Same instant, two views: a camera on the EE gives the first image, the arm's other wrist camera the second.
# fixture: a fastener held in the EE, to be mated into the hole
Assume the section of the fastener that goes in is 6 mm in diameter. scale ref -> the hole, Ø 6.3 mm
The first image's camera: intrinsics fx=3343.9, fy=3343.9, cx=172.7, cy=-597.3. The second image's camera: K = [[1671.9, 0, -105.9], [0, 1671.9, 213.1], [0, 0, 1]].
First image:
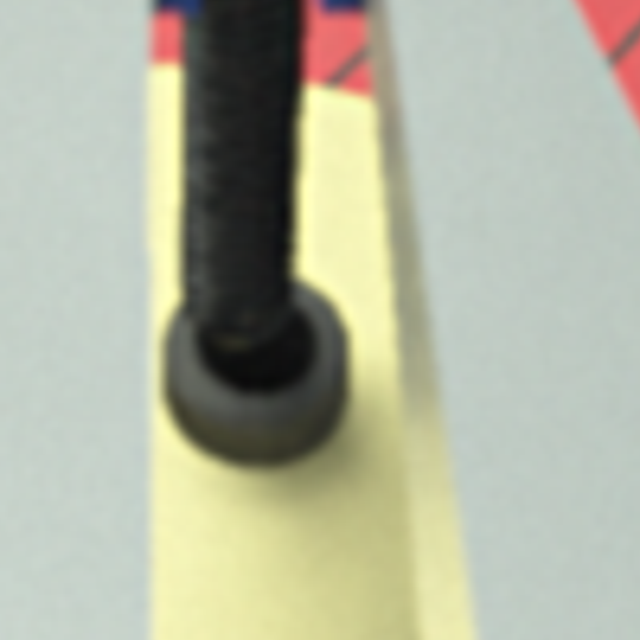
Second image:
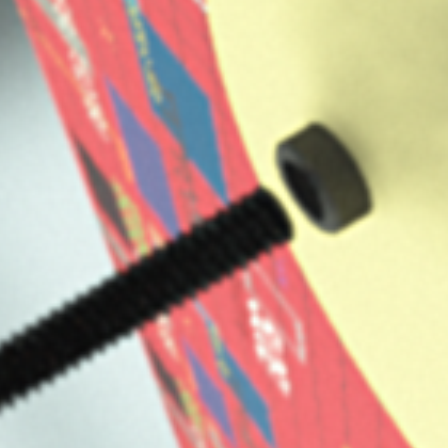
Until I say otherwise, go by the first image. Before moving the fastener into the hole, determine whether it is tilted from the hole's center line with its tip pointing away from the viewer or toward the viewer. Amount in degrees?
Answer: 0 degrees
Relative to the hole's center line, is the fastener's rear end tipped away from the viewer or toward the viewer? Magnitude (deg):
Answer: 0 degrees
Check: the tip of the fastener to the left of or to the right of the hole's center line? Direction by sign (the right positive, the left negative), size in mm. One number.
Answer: -1.1
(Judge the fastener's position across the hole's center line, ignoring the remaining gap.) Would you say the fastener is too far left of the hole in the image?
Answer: Yes
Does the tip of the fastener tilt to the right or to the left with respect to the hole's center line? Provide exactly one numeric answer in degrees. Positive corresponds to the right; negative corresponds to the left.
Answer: 0
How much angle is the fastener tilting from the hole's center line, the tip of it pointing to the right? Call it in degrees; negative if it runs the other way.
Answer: 0
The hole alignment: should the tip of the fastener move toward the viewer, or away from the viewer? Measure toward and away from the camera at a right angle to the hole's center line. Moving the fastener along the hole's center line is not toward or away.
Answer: toward
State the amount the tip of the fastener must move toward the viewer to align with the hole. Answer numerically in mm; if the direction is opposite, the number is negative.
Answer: 0.9
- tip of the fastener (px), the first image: (236, 296)
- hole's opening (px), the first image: (256, 342)
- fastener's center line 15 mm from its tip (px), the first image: (242, 102)
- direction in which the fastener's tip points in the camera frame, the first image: [0.00, 0.76, 0.64]
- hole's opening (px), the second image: (303, 190)
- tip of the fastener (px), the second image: (278, 211)
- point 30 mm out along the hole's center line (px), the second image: (2, 369)
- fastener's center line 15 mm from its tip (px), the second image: (130, 299)
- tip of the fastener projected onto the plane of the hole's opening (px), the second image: (301, 197)
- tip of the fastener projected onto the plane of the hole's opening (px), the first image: (235, 326)
